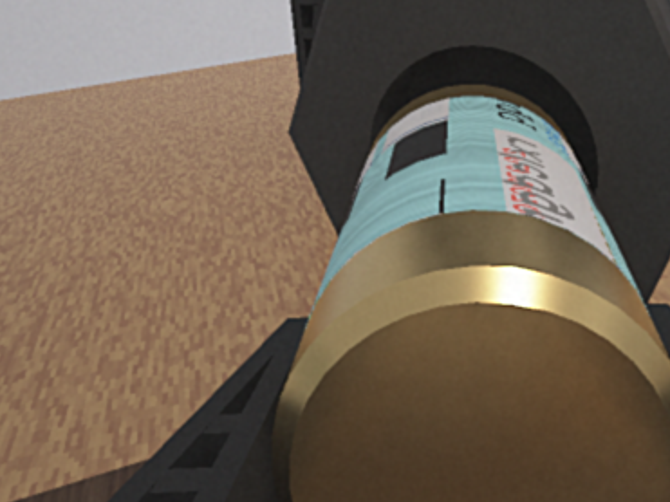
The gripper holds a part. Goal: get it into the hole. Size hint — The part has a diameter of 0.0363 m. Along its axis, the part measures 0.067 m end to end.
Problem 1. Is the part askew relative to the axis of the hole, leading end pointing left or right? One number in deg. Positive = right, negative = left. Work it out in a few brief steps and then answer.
Leading end at (470, 184)
50 mm back along its center line: (478, 358)
If it were straight, that would be at (338, 355)
The difference has a component of 134.8 px right
At about 8.89 px/mm, that's 134.8 / 8.89 = 15.2 mm
Its tail end leans asin(15.2 / 50) = 18° that way, so its leading end points left
Answer: -18

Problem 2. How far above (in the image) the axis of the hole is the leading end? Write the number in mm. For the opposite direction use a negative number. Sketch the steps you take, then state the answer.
Leading end at (470, 184), hole at (478, 161)
Gap along the axis ≈ 5.1 mm
Pushed straight in, it lands at (478, 173)
Its miss has a component of 12.2 px down in the image
Scale that way ≈ 5.29 px/mm
Offset = 12.2 / 5.29 = 2.3 mm
Answer: -2.3
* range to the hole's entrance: 13.2 cm
